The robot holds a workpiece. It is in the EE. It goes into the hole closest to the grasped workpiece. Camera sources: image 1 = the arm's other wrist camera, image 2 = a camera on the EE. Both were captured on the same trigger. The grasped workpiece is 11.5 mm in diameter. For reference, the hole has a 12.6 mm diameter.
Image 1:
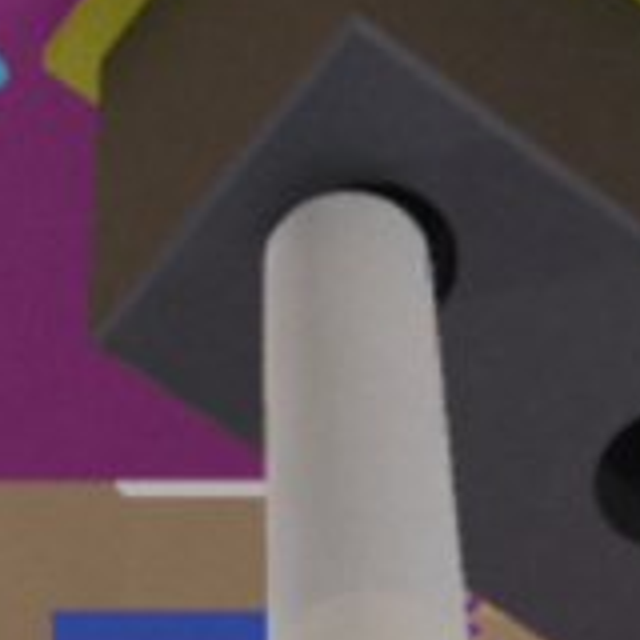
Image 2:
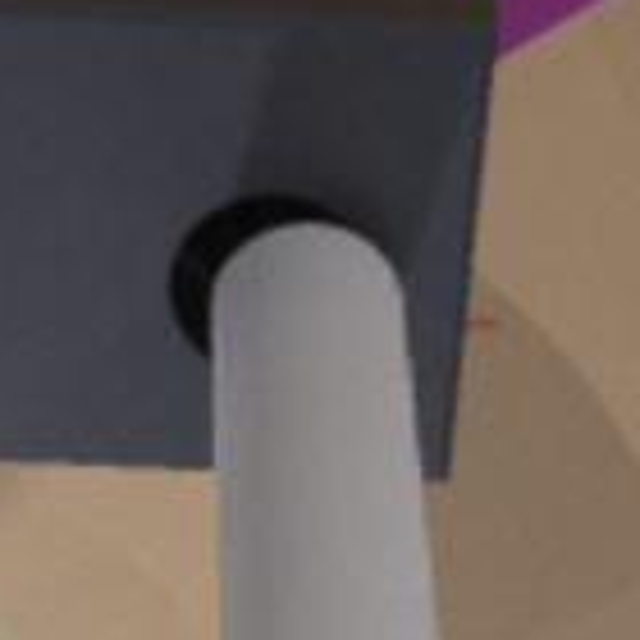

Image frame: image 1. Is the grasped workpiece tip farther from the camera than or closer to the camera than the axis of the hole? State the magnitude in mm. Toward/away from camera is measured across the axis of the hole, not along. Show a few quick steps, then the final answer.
Image 1: tip at (345, 263), hole at (369, 263)
Image 2: tip at (305, 303), hole at (270, 287)
Let g be the gap along the axis, d the offset away from image 1's camera, and s the offset to the right in image 1
s ≈ -1.7 mm
In image 1 it looks -0.2 mm out along the axis: 0.46 g + 0.89 d + 0.01 s = -0.2
In image 2 it looks 0.9 mm out along the axis: 0.49 g - 0.68 d + 0.55 s = 0.9
Solving: g = 2.0 mm, d = -1.2 mm
So: closer, 1.2 mm
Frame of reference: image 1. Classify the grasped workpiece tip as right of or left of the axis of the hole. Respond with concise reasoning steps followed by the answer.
Tip at (345, 263), hole at (369, 263)
Gap along the axis ≈ 2.1 mm
Pushed straight in, it lands at (344, 249)
Its miss has a component of 23.8 px left
Scale that way ≈ 14.26 px/mm
Offset = 23.8 / 14.26 = 1.7 mm
So: left
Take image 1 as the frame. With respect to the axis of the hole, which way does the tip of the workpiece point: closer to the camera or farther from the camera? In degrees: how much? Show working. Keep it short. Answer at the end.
If it were straight, the workpiece would be seen about 28° from end-on
It's seen about 27° from end-on
Its back end leans 28 - 27 = 1° closer to the camera, so its tip points farther from the camera
So: farther, 1 deg
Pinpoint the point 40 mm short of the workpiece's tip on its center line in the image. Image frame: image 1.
(363, 570)
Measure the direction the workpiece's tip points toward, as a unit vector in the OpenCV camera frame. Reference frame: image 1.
[0.00, -0.63, 0.77]
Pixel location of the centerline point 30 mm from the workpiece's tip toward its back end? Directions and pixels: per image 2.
(324, 583)
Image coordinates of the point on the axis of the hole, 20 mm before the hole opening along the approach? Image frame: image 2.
(274, 464)
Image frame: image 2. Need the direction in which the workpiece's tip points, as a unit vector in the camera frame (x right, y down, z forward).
[-0.02, -0.68, 0.73]
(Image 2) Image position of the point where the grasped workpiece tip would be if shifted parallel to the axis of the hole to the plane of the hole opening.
(304, 286)
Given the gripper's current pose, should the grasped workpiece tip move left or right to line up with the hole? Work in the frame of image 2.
left
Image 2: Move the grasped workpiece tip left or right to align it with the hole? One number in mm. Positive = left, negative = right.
+2.1
